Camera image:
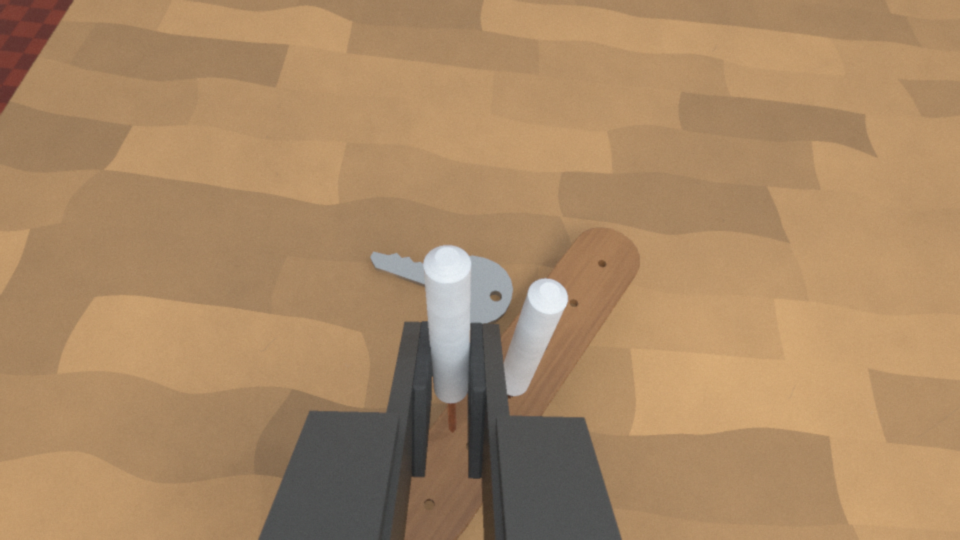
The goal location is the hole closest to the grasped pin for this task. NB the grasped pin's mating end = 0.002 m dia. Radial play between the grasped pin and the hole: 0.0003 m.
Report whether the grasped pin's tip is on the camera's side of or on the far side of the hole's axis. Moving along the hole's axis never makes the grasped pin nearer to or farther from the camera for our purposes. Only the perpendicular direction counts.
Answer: far side
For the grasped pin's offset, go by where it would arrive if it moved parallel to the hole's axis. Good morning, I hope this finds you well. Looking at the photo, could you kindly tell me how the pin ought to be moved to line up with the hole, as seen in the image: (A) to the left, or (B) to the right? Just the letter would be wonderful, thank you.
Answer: B
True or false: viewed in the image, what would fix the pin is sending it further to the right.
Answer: True
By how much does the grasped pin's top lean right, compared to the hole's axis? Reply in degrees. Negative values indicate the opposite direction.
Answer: -6
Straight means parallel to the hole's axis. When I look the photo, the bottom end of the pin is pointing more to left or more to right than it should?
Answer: right
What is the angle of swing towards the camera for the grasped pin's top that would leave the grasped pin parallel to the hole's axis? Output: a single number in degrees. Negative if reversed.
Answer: 4
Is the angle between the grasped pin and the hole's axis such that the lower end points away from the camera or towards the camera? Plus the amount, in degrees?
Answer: 4° towards
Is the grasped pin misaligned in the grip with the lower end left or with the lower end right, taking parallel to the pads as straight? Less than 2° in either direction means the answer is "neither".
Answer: neither
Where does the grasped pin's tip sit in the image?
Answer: [452, 432]
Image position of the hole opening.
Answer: [471, 446]
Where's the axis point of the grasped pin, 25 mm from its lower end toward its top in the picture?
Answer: [451, 388]
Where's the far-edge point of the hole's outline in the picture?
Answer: [472, 441]
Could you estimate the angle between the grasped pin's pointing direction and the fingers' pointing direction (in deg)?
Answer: 58
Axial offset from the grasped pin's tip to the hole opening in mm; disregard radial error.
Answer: 1.1 mm
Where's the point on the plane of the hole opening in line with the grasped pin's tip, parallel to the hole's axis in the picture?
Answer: [452, 433]
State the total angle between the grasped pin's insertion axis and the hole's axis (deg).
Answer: 7
